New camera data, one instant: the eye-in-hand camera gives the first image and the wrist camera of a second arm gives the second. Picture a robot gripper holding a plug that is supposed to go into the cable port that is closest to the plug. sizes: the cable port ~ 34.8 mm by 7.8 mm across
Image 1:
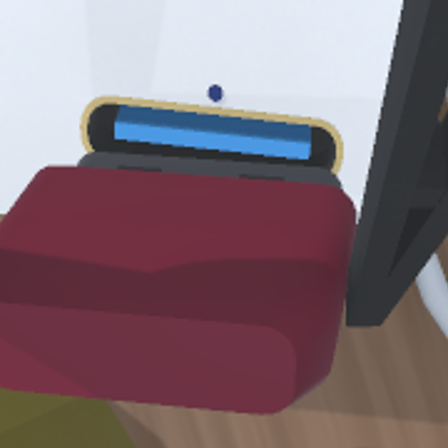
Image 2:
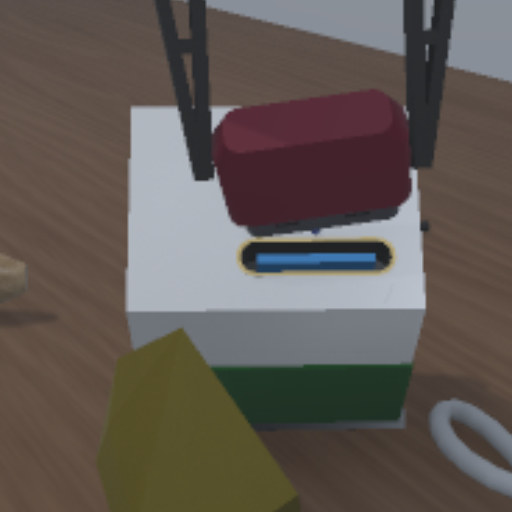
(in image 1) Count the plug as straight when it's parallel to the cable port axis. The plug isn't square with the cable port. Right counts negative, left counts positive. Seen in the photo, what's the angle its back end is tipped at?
7°
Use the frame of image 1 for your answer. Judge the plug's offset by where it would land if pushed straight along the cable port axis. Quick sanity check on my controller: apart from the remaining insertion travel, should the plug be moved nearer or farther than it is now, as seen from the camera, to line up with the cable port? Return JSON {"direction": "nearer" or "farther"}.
{"direction": "farther"}
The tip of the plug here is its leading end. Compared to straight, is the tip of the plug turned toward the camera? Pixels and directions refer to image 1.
Yes
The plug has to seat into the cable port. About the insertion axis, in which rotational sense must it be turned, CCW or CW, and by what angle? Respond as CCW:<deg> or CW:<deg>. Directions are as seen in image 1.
CW:5
